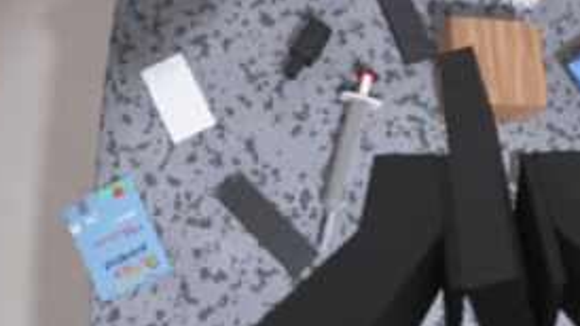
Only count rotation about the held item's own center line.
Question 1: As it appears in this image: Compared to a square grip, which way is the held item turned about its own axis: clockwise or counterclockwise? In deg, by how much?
counterclockwise, 17.6°
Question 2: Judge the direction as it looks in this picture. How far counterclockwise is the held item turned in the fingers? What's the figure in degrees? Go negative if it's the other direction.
17.6
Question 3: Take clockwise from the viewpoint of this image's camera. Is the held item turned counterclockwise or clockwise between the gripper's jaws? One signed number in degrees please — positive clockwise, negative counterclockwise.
-17.6
